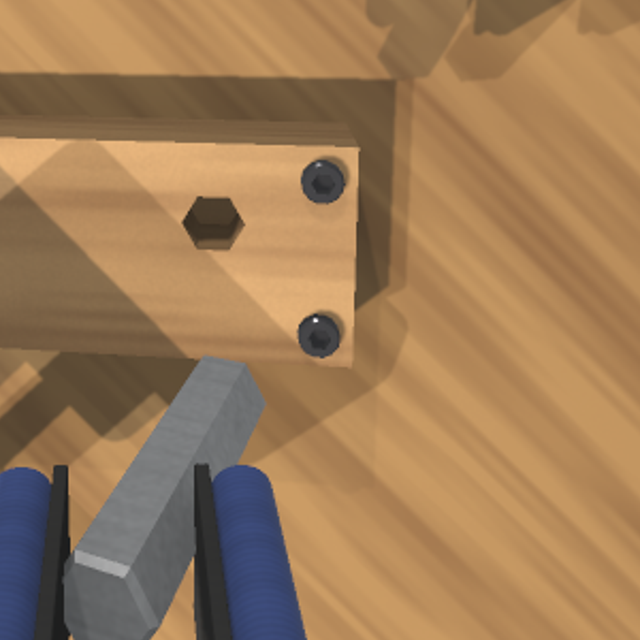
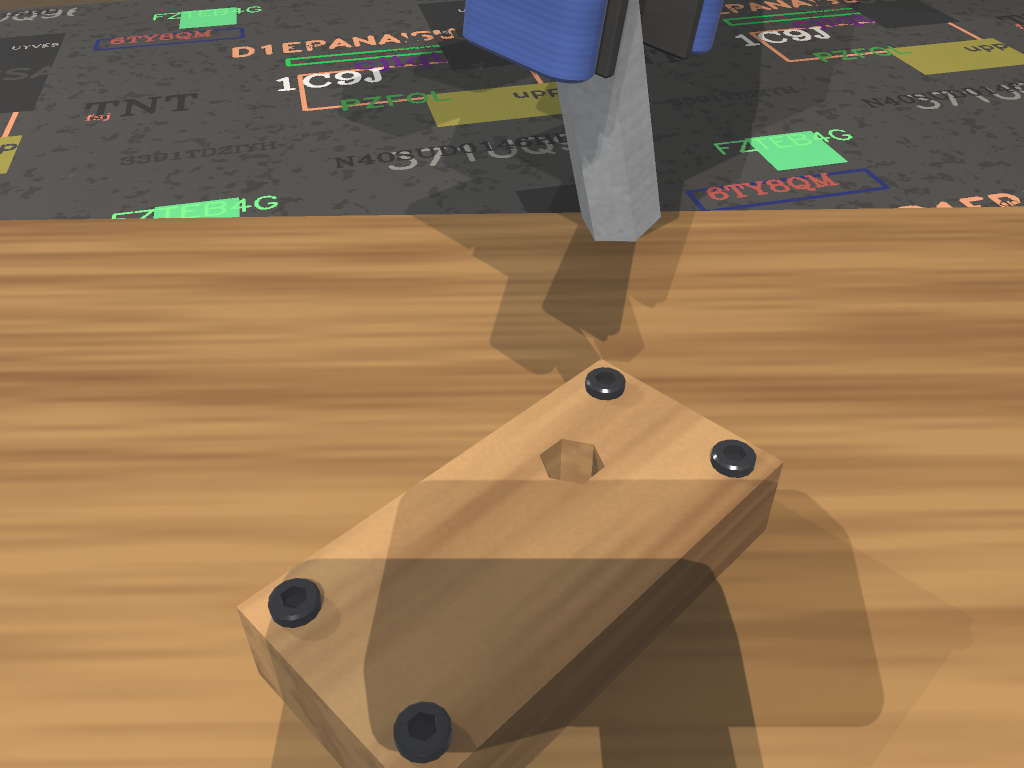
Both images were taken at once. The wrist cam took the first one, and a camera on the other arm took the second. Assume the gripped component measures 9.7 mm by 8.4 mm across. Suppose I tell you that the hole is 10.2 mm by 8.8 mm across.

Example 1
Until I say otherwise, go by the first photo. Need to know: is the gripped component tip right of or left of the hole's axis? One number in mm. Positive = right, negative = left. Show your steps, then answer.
Tip at (225, 391), hole at (213, 223)
Gap along the axis ≈ 42.1 mm
Pushed straight in, it lands at (227, 248)
Its miss has a component of 15.0 px right
Scale that way ≈ 6.29 px/mm
Offset = 15.0 / 6.29 = 2.4 mm
Final answer: 2.4

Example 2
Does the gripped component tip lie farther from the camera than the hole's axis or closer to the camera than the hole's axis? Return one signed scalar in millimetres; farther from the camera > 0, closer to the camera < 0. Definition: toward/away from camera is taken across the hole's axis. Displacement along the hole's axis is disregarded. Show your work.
The first photo: tip at (225, 391), hole at (213, 223)
The second photo: tip at (621, 220), hole at (571, 460)
Let g be the gap along the axis, d the offset away from the first photo's camera, and s the offset to the right in the first photo
s ≈ 2.4 mm
In the first photo it looks 18.3 mm out along the axis: 0.35 g + 0.94 d - 0.02 s = 18.3
In the second photo it looks 29.4 mm out along the axis: 0.71 g - 0.46 d + 0.53 s = 29.4
Solving: g = 42.1 mm, d = 3.8 mm
Final answer: 3.8

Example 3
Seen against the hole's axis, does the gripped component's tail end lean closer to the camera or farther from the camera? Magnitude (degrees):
0 deg

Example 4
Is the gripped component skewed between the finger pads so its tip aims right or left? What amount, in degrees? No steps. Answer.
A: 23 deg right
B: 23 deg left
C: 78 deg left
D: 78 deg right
A

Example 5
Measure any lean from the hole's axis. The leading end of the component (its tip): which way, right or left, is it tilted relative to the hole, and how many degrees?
Right, 16°

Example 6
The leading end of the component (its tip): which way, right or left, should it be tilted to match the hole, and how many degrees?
Left, 16°
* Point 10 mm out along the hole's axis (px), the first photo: (211, 247)
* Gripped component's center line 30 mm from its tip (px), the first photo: (118, 578)
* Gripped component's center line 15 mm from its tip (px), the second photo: (606, 116)
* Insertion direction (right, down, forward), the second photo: [0.01, 0.77, 0.64]
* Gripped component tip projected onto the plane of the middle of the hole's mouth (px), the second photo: (601, 466)

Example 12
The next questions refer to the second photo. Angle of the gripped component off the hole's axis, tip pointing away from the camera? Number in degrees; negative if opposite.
13

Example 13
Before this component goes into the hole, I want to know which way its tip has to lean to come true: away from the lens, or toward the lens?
Toward the lens
